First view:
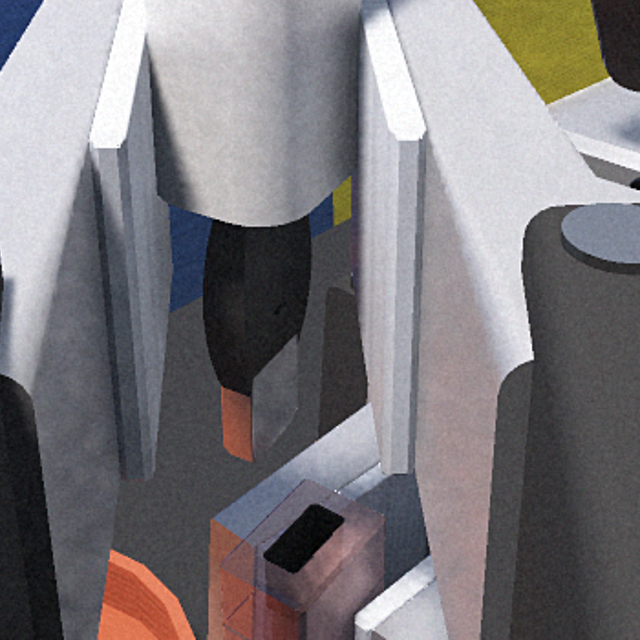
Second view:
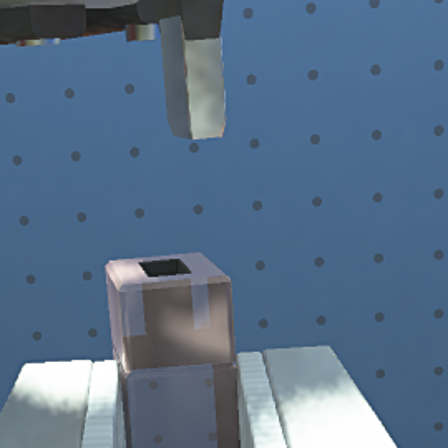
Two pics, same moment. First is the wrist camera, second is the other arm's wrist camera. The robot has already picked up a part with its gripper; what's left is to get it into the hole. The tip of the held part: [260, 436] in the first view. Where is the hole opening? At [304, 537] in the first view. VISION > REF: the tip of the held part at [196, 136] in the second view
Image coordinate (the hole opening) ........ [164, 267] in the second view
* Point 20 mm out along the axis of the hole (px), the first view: [302, 327]
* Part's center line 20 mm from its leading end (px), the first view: [258, 209]
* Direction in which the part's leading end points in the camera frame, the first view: [0.02, 0.90, 0.43]
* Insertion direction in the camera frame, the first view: [0.03, 0.90, 0.43]
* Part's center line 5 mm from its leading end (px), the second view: [191, 63]
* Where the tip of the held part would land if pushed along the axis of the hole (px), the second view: [204, 261]
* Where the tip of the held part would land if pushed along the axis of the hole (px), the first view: [263, 527]

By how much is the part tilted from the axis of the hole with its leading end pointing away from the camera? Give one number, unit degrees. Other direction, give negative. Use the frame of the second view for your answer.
0.6

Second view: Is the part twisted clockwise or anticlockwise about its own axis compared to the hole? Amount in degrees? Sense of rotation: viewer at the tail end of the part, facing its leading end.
Anticlockwise, 5.7 degrees

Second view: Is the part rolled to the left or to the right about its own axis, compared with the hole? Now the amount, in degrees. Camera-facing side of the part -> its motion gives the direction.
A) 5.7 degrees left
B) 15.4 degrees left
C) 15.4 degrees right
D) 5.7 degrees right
D

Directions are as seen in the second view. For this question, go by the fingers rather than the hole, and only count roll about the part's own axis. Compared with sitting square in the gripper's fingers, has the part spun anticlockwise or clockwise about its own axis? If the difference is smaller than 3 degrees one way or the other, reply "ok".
Clockwise

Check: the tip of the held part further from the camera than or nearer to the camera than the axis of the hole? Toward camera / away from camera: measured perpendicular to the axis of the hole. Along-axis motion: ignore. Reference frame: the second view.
Further

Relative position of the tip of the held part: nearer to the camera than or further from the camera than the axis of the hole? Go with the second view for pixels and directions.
Further

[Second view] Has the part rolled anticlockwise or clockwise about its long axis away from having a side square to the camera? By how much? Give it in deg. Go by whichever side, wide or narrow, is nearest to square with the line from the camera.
Anticlockwise, 14.6 degrees

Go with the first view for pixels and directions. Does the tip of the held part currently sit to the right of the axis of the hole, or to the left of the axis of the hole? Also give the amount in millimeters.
Left, 3.2 mm

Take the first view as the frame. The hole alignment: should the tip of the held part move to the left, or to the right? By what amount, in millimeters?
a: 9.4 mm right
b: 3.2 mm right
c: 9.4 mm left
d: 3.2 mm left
b
